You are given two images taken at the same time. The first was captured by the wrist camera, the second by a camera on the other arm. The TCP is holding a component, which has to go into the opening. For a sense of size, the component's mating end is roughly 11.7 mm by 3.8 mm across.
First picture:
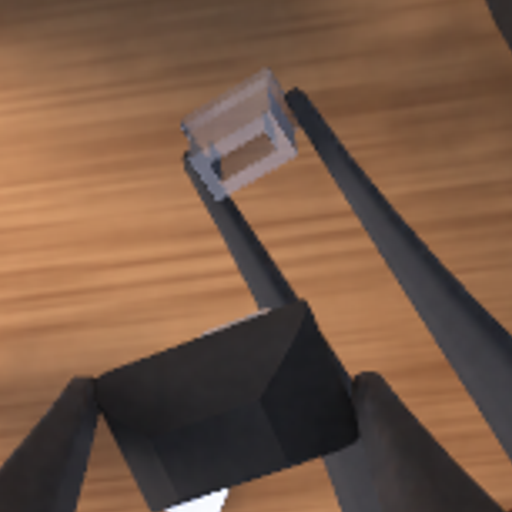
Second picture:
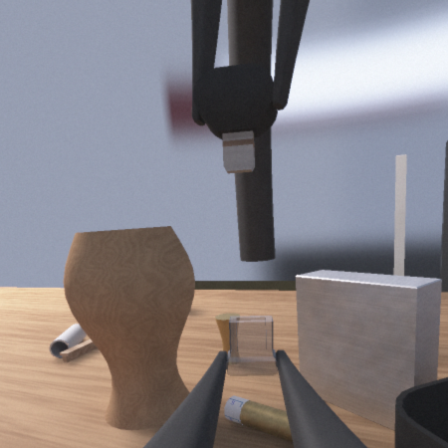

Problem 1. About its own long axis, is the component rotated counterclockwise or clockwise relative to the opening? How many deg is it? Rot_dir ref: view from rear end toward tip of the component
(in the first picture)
Clockwise, 8.1 degrees
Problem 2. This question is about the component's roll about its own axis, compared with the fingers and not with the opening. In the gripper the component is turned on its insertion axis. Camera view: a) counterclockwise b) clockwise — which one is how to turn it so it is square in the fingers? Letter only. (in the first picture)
b
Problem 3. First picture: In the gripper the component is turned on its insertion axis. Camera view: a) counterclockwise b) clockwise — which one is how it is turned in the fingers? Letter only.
a
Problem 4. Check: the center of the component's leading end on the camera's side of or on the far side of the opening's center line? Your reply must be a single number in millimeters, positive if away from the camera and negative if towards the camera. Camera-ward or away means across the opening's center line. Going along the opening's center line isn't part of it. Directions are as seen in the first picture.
3.7
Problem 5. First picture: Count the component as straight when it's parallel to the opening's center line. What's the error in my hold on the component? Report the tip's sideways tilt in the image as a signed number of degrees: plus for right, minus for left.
4.8°
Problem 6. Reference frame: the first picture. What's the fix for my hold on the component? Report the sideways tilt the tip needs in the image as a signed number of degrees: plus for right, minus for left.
-4.8°
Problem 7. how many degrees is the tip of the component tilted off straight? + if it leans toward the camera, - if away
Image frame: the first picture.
-7.3°
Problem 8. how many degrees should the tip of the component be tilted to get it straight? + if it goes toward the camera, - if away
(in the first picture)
+7.3°
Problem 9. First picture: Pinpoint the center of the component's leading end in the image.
(240, 328)
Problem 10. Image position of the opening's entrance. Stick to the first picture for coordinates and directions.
(243, 157)
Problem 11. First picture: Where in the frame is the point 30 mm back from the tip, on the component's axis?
(223, 421)
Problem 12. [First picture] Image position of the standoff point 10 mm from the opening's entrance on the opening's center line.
(244, 177)
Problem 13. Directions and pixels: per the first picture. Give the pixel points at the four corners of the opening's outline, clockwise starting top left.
(209, 164), (264, 131), (277, 150), (221, 182)
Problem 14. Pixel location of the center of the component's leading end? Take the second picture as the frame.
(239, 171)
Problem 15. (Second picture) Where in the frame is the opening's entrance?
(251, 318)
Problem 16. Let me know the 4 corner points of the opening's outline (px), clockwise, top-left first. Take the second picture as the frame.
(236, 317), (265, 317), (265, 320), (236, 320)
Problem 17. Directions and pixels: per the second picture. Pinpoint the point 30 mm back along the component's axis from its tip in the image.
(236, 91)
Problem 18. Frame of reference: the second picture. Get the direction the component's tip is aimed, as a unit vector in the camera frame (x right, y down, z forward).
[0.03, 1.00, 0.06]
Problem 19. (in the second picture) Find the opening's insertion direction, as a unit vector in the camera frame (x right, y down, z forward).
[0.02, 0.98, 0.21]
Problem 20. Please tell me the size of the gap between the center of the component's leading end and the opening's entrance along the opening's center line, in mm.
59.9 mm
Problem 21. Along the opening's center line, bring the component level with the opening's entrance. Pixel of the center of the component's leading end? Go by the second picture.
(242, 320)
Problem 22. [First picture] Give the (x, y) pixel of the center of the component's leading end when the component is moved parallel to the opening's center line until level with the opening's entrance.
(234, 175)
